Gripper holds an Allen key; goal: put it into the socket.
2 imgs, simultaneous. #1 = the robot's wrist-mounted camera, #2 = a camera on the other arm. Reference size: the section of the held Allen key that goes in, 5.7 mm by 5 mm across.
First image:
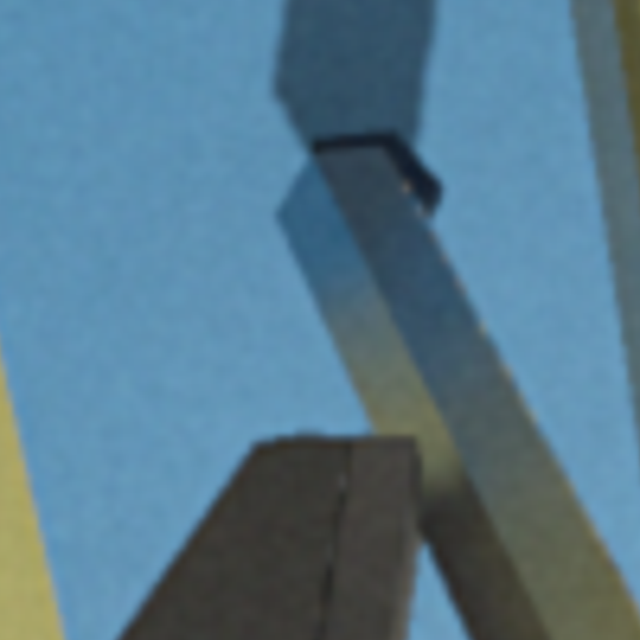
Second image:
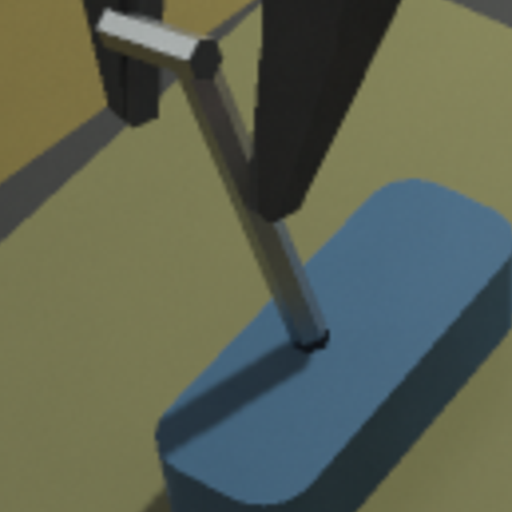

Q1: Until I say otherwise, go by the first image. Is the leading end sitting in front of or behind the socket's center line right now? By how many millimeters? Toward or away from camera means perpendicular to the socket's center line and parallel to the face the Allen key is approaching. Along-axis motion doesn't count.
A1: 0.3 mm in front
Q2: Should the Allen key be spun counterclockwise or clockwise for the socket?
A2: Counterclockwise
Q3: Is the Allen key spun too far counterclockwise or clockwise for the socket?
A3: Clockwise
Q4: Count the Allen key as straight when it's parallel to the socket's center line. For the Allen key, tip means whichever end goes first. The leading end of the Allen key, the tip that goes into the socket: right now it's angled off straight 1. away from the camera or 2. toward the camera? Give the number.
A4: 1
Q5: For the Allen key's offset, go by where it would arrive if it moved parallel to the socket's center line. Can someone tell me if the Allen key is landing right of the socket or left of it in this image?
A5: It's landing left of it.
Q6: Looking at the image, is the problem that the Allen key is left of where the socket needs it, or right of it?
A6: It's left of it.
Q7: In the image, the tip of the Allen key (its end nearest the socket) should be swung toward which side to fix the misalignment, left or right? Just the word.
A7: right
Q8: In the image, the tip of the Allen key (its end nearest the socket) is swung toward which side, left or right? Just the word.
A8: left
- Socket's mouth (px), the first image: (366, 197)
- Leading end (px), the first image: (345, 204)
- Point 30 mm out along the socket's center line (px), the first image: (273, 601)
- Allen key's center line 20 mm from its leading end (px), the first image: (456, 427)
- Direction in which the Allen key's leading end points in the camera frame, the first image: [-0.29, -0.32, 0.90]
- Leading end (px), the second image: (309, 334)
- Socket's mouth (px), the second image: (309, 338)
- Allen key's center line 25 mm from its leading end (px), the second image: (251, 195)
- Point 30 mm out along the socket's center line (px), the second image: (292, 189)
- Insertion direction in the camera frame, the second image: [-0.05, 0.56, 0.83]
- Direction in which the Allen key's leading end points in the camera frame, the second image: [0.21, 0.67, 0.71]
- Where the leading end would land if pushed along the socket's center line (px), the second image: (310, 342)
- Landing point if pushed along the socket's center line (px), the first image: (349, 185)
